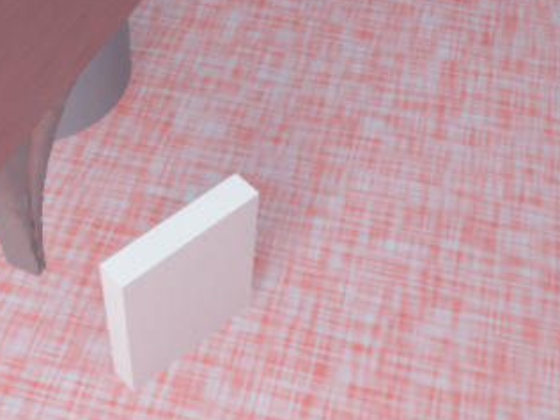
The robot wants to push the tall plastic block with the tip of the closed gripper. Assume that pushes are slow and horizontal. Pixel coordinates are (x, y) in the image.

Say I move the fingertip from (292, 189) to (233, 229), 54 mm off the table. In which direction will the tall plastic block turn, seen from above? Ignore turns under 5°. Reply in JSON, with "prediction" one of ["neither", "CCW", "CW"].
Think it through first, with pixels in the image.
In the image, it goes mostly left.
The center of mass is at (183, 286). Projected to the push's height, it's at (182, 263).
The push's line passes through the center of mass.
Pushing left, through the center of mass, slides it with almost no turn.
Answer: {"prediction": "neither"}
